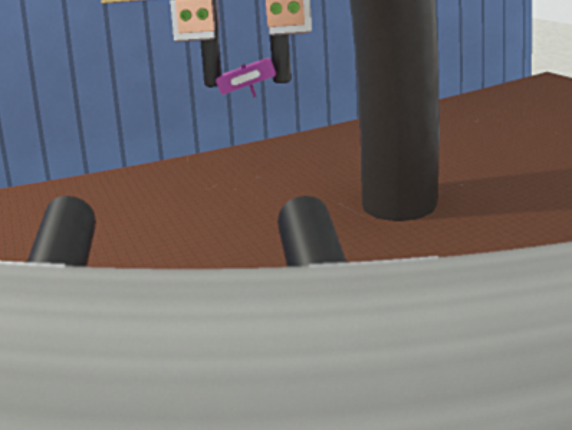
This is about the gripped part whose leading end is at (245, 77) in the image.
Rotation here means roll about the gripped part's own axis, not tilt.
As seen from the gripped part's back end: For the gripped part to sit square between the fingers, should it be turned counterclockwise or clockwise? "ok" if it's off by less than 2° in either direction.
Counterclockwise
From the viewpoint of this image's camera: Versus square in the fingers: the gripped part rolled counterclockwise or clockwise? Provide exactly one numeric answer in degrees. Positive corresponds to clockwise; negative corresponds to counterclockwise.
-16
